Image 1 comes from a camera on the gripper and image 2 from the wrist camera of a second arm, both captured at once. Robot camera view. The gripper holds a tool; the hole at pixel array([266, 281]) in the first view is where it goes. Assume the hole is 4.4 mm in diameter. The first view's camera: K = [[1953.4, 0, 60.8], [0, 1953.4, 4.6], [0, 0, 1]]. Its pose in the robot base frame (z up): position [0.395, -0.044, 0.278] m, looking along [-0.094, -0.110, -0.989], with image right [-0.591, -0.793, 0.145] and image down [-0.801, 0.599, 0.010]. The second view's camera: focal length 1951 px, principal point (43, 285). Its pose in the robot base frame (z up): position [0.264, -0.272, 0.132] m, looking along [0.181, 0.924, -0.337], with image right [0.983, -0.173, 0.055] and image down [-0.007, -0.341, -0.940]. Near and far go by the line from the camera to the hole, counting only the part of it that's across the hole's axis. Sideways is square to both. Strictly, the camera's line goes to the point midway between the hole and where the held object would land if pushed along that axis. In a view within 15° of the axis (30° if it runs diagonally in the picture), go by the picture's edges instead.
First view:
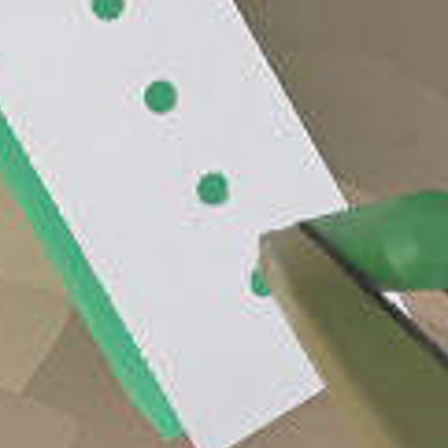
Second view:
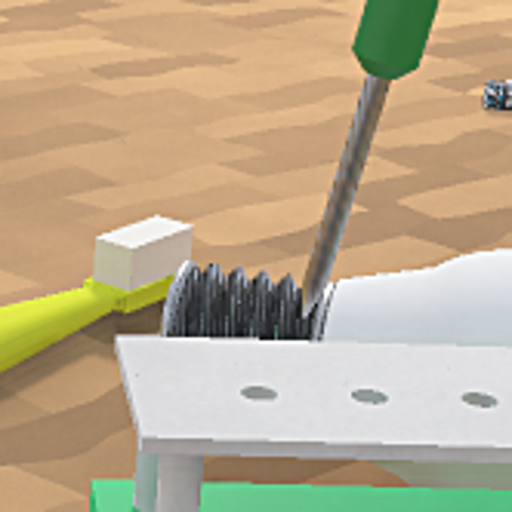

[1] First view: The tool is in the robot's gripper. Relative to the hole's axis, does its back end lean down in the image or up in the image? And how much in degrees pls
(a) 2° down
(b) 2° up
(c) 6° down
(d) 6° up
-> d

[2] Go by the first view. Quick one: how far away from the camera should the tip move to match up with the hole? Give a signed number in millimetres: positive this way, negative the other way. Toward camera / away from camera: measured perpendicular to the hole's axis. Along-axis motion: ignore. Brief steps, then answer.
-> The first view: tip at (261, 264), hole at (266, 281)
The second view: tip at (304, 317), hole at (259, 393)
Let g be the gap along the axis, d the offset away from the first view's camera, and s the offset downward in the first view
s ≈ -1.4 mm
In the first view it looks -1.5 mm out along the axis: 0.29 g + 0.96 d + 0.01 s = -1.5
In the second view it looks 9.4 mm out along the axis: 0.92 g - 0.25 d + 0.29 s = 9.4
Solving: g = 9.5 mm, d = -4.4 mm
So: 4.4

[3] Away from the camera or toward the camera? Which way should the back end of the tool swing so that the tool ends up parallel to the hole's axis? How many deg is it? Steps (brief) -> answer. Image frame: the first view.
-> Tip at (261, 264)
50 mm back along its center line: (346, 252)
If it were straight, that would be at (394, 340)
The difference has a component of 81.6 px toward the camera
At about 10.4 px/mm, that's 81.6 / 10.4 = 7.8 mm
Its back end leans asin(7.8 / 50) = 9° that way, so its tip points away from the camera
So: 9° away
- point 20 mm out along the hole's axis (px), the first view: (310, 307)
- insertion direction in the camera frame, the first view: [-0.14, -0.01, 0.99]
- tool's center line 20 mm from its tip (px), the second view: (354, 156)
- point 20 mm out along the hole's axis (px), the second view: (275, 232)
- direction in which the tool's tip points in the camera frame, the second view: [-0.24, 0.92, 0.32]
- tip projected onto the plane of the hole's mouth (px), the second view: (296, 391)
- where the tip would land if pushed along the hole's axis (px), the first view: (242, 253)

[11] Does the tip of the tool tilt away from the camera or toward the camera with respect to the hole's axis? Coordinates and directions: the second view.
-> toward

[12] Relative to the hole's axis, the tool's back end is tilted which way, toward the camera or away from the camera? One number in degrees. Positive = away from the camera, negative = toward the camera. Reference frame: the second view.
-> 2

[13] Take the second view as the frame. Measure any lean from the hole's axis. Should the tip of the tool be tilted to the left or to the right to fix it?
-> The tip should be tilted to the right.
